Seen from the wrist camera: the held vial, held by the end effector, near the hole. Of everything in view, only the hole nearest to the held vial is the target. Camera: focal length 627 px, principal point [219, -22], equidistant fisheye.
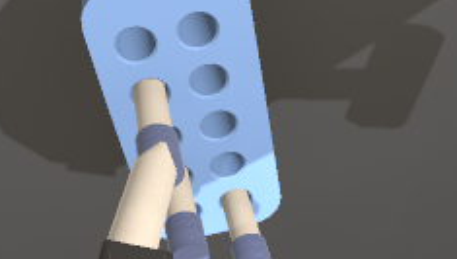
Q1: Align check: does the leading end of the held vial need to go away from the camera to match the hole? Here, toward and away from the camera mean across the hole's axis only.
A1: No
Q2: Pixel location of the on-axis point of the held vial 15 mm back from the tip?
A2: [149, 187]
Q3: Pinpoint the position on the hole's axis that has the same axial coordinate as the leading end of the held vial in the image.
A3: [148, 144]
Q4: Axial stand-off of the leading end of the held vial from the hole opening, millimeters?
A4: 44.3 mm
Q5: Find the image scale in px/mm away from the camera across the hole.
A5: 2.9
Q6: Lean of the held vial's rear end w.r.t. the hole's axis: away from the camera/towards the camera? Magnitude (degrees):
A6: 3.4° towards
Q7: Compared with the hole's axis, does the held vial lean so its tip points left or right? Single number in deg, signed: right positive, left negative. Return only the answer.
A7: 16.6
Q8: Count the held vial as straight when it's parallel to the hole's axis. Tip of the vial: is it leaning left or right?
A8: Right.
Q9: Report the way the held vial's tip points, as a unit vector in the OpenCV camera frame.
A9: [0.11, -0.40, 0.91]
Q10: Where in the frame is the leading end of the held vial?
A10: [162, 145]
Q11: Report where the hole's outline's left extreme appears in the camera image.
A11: [115, 48]
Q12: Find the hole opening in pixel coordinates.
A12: [135, 46]
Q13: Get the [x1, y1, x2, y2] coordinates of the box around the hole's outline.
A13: [115, 28, 155, 62]
